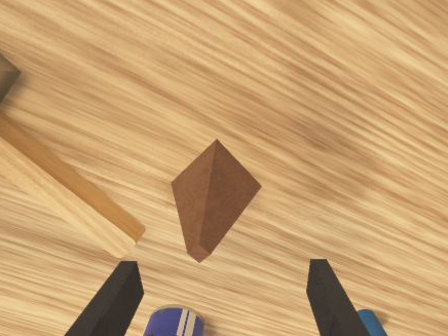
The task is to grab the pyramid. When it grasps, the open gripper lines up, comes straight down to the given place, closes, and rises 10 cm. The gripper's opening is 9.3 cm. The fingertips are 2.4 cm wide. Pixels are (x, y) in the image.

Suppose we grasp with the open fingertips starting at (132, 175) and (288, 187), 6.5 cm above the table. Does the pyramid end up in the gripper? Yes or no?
No
